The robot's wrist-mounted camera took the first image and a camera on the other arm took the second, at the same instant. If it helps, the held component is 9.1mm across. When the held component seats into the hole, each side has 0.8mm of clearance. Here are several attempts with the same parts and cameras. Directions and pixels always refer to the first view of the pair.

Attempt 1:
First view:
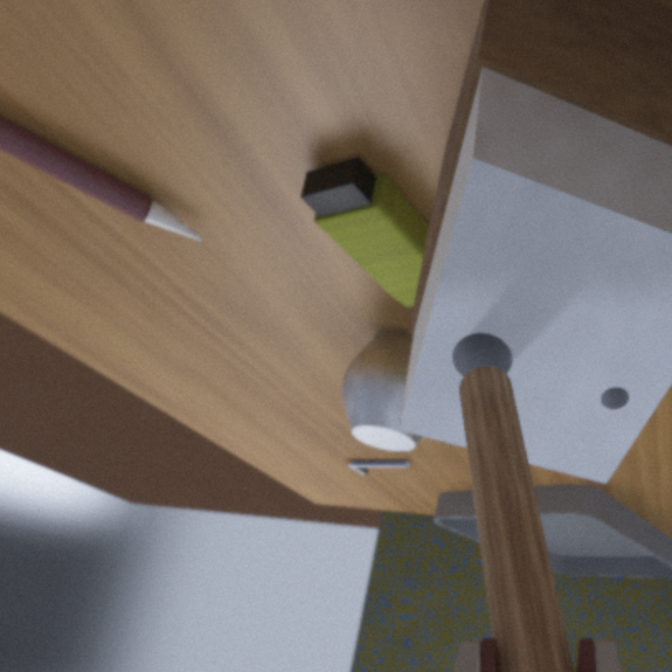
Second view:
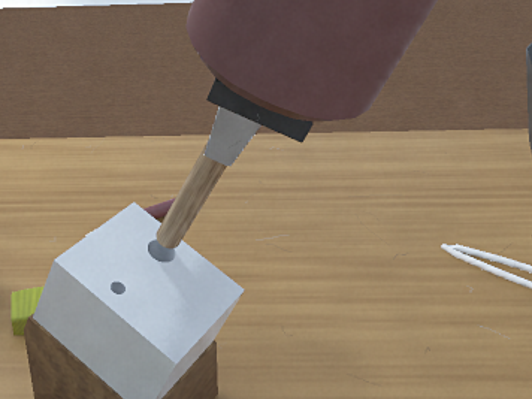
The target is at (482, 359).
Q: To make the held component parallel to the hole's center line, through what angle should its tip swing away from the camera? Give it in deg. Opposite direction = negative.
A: -3
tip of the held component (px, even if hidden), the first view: (484, 384)
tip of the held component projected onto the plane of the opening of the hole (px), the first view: (486, 359)

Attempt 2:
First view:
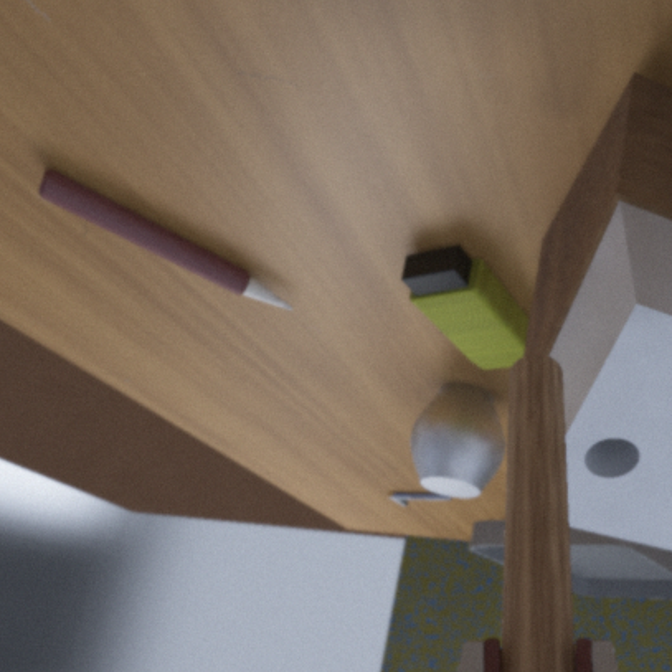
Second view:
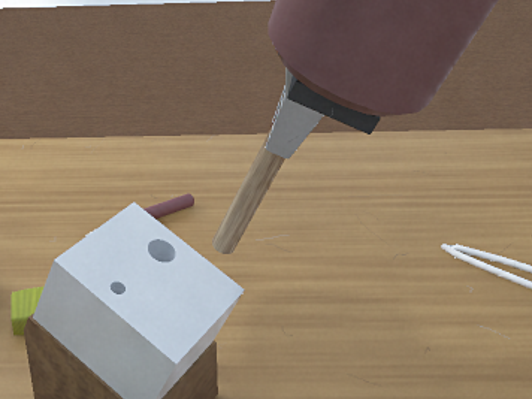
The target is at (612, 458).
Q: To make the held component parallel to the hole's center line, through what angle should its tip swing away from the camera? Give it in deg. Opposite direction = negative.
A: +1
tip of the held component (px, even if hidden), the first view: (536, 372)
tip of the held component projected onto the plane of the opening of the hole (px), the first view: (536, 371)
